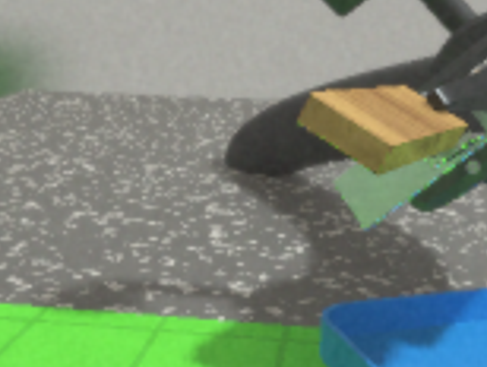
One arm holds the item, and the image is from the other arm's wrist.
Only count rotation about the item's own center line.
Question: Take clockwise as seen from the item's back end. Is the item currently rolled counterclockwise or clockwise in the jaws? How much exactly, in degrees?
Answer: 22.5 degrees clockwise
